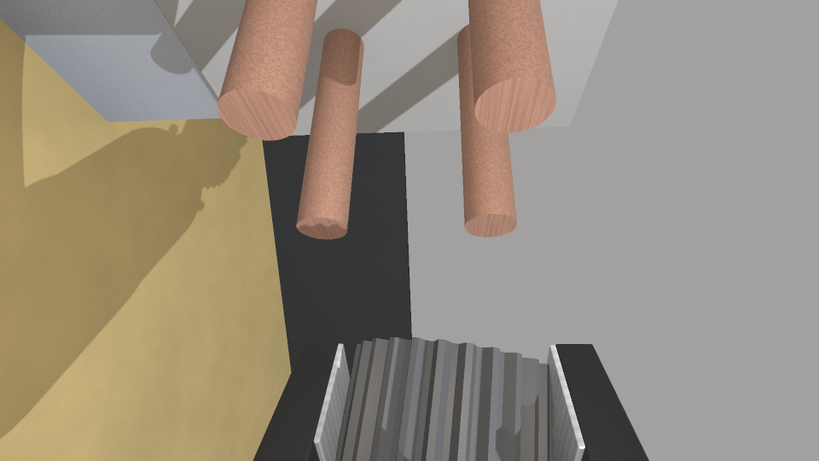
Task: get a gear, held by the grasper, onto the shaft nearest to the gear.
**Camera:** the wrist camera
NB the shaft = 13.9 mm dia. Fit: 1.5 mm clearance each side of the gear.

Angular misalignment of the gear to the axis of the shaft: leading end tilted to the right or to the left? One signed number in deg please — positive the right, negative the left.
7
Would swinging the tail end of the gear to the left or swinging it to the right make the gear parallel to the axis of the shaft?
right
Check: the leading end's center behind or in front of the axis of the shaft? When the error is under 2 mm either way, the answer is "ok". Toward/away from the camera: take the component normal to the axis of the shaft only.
in front
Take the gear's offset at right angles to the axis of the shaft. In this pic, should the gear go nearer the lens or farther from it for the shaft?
Farther
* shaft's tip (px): (490, 226)
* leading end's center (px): (451, 361)
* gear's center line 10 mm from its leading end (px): (446, 412)
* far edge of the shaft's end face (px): (490, 237)
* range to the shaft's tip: 12.0 cm
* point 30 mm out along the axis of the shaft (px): (498, 338)
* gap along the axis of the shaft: 37.3 mm
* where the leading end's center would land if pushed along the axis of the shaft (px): (448, 207)
